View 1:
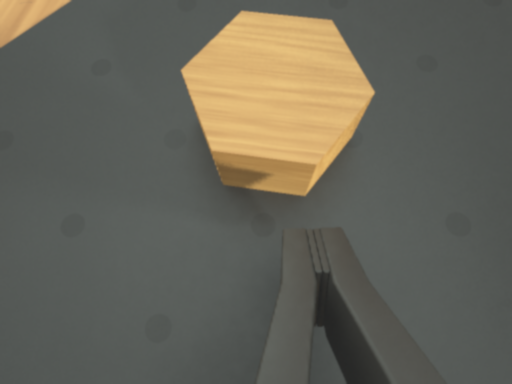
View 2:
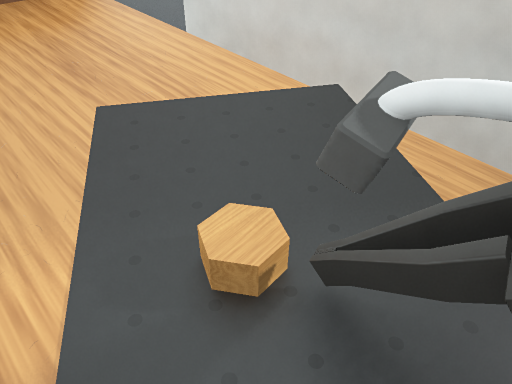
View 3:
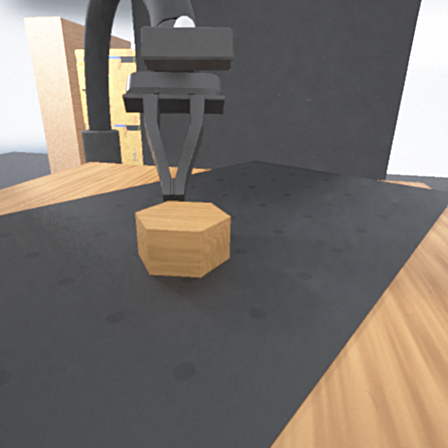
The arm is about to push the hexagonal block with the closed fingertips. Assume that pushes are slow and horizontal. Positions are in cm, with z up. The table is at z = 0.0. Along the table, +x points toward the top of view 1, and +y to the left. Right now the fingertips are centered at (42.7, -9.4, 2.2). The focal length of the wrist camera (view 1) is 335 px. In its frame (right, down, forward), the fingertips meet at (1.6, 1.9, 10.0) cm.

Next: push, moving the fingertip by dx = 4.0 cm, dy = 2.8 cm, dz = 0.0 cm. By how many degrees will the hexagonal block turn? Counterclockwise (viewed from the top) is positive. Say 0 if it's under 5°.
-22

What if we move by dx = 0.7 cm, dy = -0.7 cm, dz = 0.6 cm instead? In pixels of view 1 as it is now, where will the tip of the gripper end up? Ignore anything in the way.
(335, 228)

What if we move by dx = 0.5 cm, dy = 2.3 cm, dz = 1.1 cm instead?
(231, 232)
